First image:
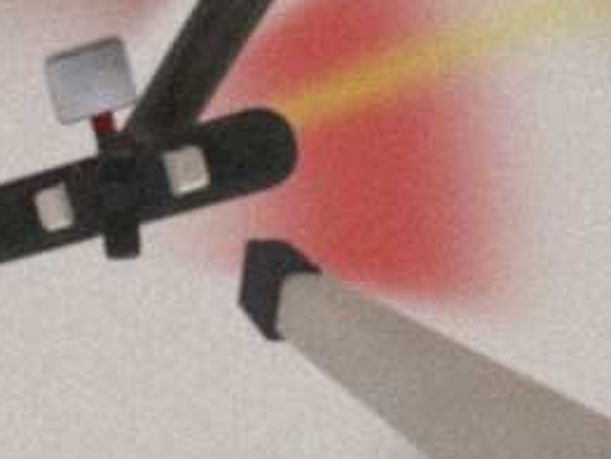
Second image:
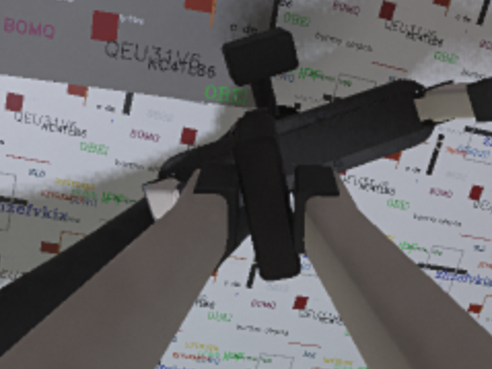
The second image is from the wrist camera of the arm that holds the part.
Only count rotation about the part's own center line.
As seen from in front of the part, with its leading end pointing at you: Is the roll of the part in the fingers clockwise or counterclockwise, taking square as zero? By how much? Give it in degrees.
clockwise, 12°

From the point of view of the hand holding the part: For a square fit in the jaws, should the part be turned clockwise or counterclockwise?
clockwise

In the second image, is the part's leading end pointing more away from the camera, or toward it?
away
